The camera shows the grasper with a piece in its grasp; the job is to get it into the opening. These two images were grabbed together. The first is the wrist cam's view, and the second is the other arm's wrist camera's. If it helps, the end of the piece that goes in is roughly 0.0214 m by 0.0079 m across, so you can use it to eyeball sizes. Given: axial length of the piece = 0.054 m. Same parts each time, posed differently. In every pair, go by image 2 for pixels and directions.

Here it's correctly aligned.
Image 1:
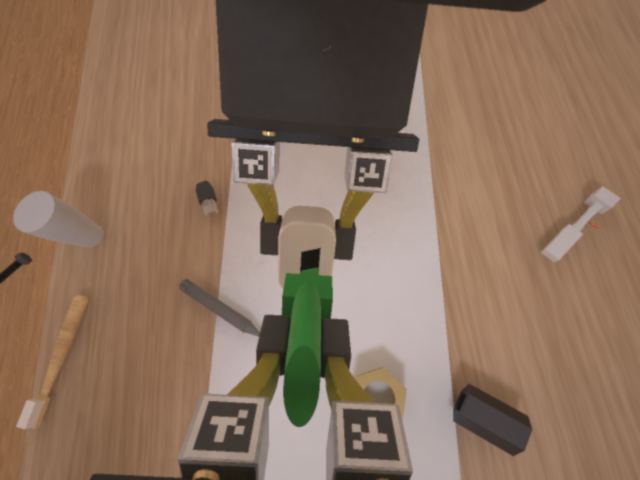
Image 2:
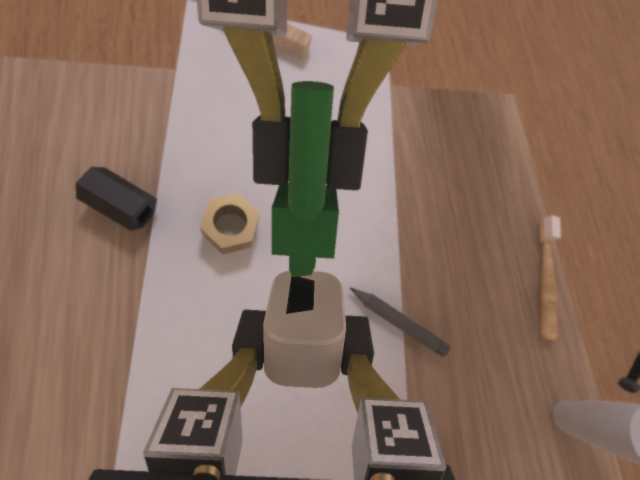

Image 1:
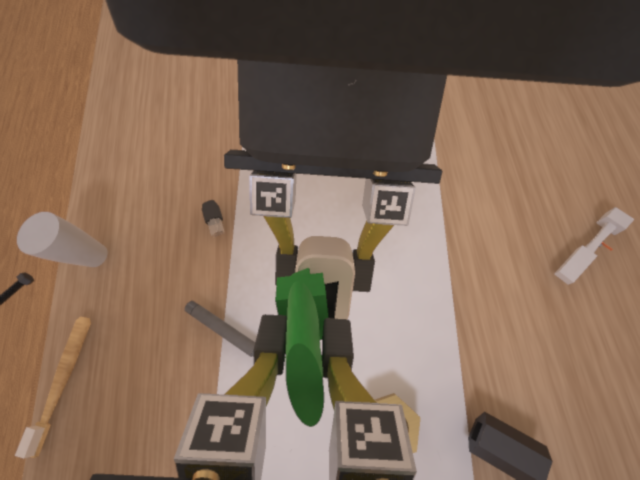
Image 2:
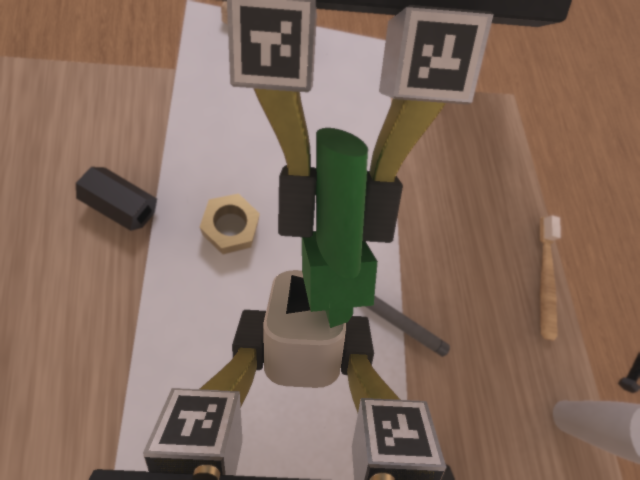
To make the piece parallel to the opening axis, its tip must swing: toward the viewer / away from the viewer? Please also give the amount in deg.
0°

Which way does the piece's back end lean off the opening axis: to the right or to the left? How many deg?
Left, 4°

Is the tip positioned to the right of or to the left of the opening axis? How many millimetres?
Right, 11.5 mm

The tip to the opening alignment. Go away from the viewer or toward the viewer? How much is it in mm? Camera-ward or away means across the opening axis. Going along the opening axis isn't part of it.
Away, 8.3 mm

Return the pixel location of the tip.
(334, 310)

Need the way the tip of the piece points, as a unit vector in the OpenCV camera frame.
[0.00, 0.89, 0.46]

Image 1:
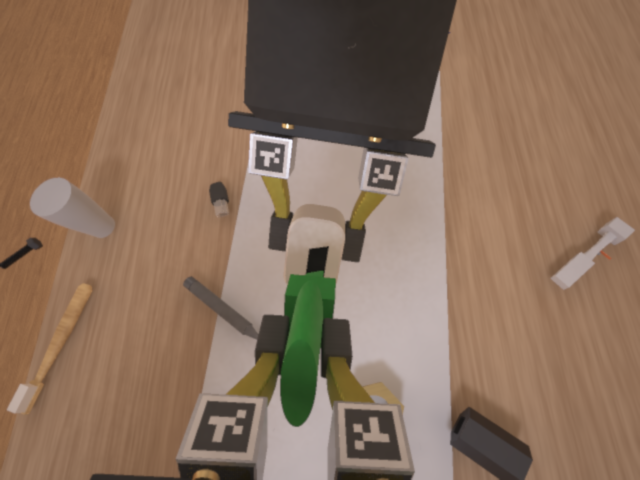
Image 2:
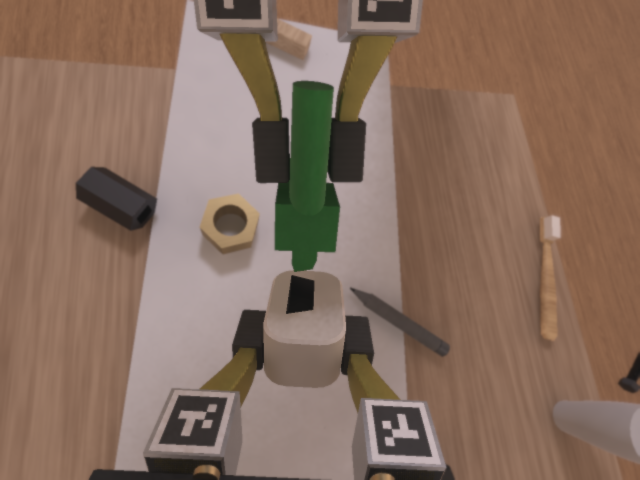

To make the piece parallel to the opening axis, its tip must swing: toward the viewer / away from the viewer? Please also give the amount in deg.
0°

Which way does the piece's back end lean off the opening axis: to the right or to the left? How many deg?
0°

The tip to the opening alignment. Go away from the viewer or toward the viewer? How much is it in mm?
Toward, 3.4 mm

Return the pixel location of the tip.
(303, 259)

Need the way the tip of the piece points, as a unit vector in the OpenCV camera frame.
[-0.07, 0.88, 0.46]
